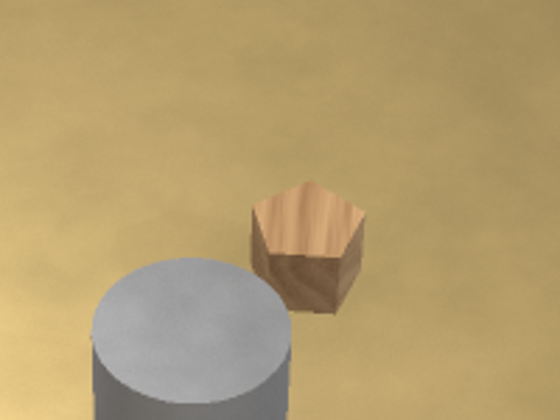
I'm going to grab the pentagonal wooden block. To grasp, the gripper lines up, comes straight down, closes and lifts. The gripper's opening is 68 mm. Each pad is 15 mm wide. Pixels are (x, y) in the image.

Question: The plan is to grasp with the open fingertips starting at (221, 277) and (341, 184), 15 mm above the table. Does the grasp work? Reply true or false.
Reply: true
